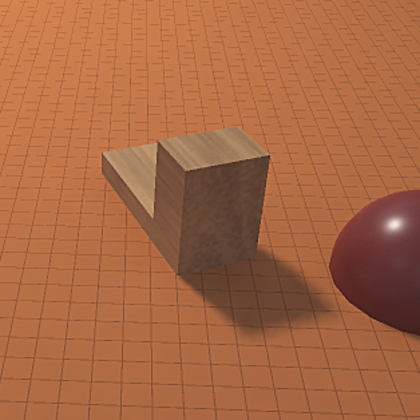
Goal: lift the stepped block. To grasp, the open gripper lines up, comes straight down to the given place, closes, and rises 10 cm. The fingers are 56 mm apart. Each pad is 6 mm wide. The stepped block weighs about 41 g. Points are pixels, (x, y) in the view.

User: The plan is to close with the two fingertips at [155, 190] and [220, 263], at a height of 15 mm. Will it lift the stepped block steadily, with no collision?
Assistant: Yes
